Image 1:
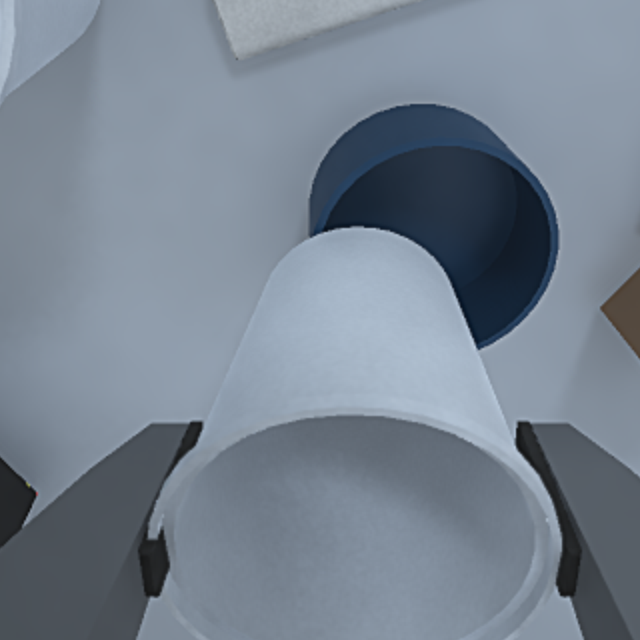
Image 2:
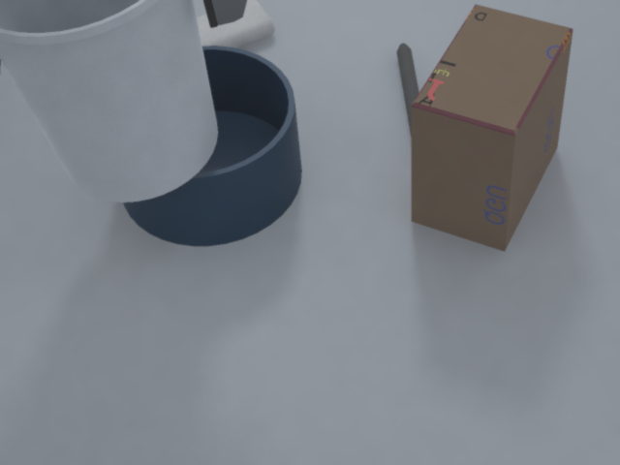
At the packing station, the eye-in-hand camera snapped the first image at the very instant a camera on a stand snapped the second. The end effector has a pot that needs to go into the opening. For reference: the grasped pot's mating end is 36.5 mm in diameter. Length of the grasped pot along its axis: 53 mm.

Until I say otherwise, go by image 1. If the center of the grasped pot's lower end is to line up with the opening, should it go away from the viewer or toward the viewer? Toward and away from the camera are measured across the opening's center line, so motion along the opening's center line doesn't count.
Toward
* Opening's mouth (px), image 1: [435, 259]
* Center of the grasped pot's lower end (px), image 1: [358, 314]
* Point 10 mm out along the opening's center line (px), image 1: [446, 285]
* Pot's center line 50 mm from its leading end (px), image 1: [354, 544]
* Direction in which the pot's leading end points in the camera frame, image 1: [0.01, -0.44, 0.90]
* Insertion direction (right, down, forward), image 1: [-0.08, -0.43, 0.90]
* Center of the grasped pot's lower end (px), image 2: [140, 143]
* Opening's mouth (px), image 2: [198, 108]
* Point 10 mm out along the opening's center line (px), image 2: [192, 76]
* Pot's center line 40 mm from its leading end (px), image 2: [90, 8]
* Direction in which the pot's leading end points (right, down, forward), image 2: [0.15, 0.63, 0.76]
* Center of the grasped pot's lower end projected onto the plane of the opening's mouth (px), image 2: [142, 148]
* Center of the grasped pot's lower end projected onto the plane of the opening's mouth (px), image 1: [358, 309]
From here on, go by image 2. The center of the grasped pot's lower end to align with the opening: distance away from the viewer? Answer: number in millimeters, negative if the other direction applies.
10
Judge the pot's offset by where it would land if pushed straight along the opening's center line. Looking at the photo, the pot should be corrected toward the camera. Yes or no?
No
